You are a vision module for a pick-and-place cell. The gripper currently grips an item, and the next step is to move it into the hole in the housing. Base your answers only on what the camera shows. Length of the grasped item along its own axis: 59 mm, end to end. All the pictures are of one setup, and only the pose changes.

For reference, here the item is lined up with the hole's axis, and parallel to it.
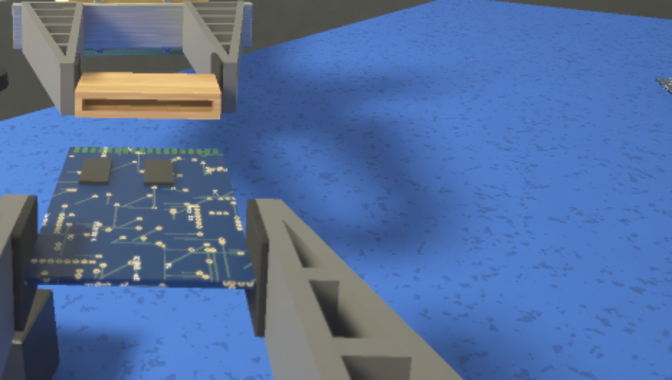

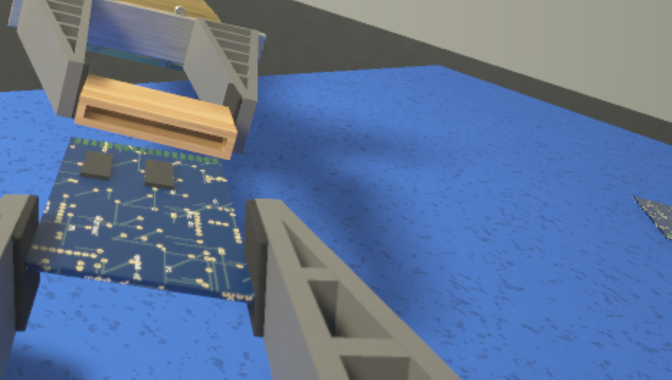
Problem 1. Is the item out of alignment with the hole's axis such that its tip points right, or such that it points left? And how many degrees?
0°

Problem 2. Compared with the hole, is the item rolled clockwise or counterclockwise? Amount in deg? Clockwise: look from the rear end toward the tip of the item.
5° counterclockwise

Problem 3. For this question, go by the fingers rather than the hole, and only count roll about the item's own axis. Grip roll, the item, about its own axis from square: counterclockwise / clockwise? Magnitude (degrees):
8° clockwise

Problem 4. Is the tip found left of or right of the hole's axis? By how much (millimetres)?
2.4 mm left
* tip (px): [145, 150]

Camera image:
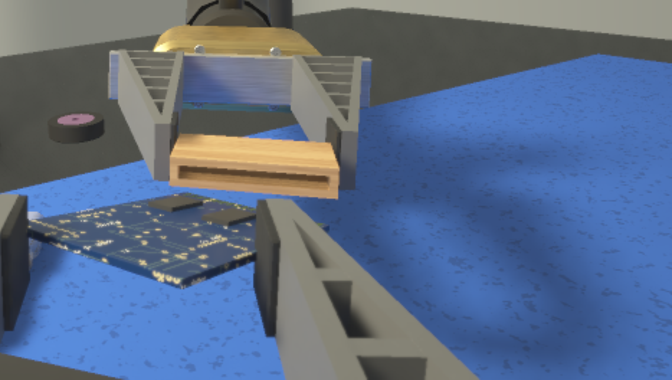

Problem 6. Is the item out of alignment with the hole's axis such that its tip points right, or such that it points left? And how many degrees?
27° right

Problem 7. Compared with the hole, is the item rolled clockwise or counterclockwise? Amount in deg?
0°

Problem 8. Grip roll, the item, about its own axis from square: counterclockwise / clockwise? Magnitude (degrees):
6° clockwise

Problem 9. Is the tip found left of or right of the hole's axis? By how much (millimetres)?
0.5 mm right
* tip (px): [252, 210]

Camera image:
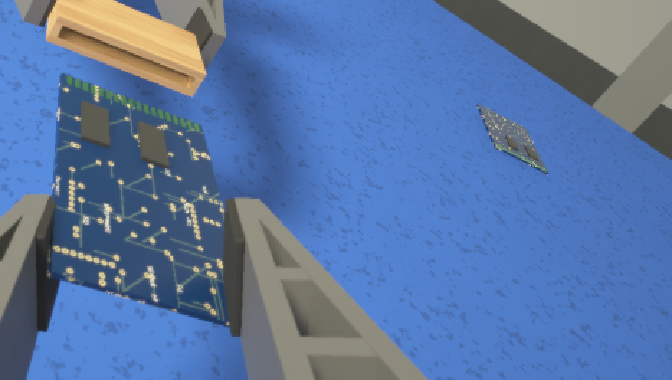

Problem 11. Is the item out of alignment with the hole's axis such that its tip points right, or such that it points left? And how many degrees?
0°

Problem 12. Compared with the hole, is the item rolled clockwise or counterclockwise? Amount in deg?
0°

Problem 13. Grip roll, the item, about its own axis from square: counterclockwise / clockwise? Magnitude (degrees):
27° clockwise

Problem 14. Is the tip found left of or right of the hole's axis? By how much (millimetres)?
0.2 mm left
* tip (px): [132, 101]
